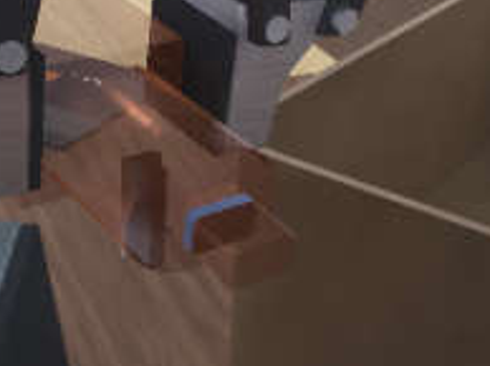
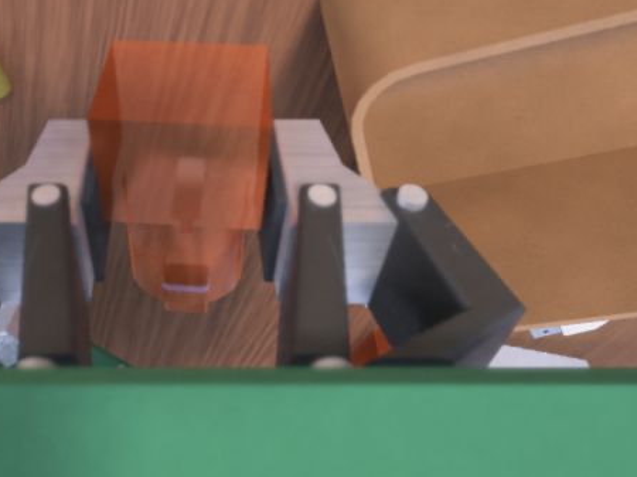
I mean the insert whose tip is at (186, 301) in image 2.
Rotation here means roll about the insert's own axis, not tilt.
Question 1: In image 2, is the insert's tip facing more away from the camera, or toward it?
away

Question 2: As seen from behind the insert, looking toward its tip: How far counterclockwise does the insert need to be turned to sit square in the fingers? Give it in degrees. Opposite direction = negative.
5

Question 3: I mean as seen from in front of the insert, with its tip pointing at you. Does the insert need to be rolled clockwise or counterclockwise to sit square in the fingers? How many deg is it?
clockwise, 5°

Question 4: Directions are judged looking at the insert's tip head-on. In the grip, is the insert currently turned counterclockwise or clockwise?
counterclockwise
